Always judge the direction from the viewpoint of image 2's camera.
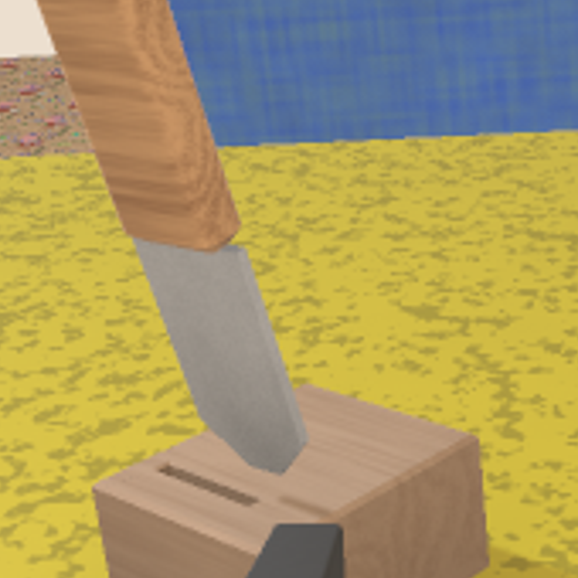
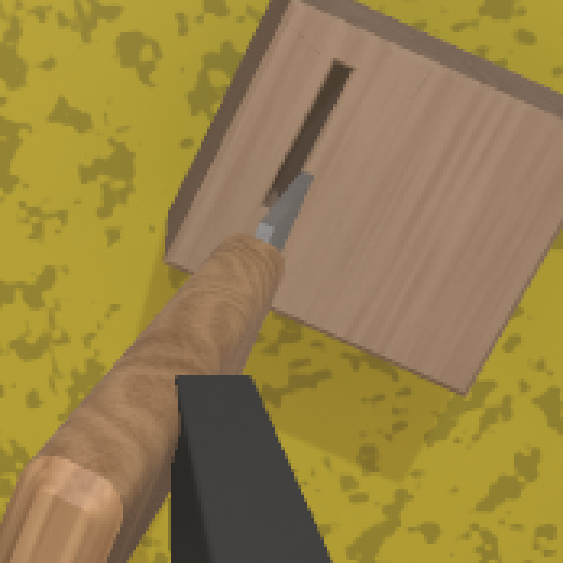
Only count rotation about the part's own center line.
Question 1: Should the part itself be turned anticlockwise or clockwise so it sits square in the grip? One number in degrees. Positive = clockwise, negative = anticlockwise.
-21
